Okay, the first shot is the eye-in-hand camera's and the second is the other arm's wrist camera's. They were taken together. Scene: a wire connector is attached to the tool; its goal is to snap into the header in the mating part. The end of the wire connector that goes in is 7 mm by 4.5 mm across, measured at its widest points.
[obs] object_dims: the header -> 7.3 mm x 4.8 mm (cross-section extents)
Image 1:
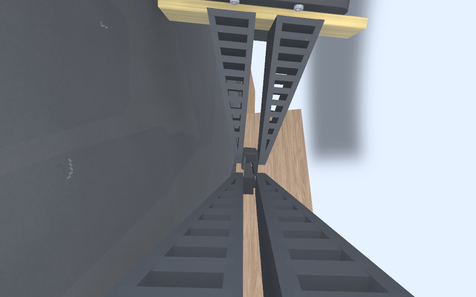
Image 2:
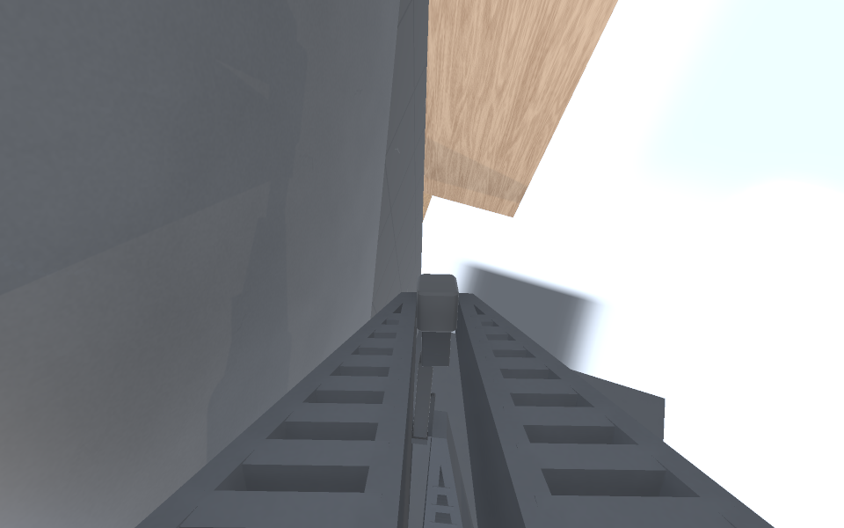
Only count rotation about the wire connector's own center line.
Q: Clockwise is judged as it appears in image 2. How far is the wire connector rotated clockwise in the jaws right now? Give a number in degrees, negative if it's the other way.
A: 0

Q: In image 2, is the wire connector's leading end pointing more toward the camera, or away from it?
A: toward
